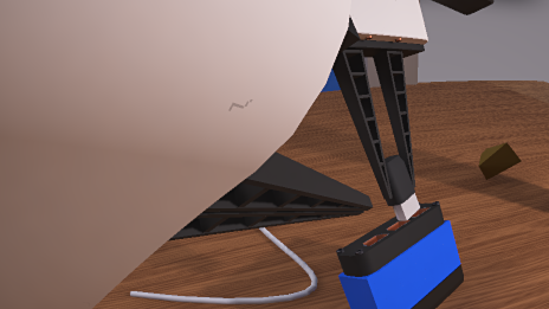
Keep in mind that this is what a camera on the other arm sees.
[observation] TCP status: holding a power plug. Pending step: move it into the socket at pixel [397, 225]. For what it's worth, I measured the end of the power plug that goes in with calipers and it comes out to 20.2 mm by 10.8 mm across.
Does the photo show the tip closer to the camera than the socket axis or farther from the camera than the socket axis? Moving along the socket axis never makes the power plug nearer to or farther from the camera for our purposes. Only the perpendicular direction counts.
closer

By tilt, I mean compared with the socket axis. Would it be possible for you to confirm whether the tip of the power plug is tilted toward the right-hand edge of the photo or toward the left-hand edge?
It is tilted toward the right-hand edge.

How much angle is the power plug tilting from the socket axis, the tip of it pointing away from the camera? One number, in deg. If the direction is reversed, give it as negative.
5

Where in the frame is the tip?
(408, 214)

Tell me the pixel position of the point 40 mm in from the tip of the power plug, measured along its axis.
(389, 166)

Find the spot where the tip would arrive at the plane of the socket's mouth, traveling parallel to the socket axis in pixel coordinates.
(412, 229)

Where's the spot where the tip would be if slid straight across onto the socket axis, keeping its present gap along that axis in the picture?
(393, 211)

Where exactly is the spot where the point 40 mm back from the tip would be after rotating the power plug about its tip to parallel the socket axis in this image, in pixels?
(393, 164)
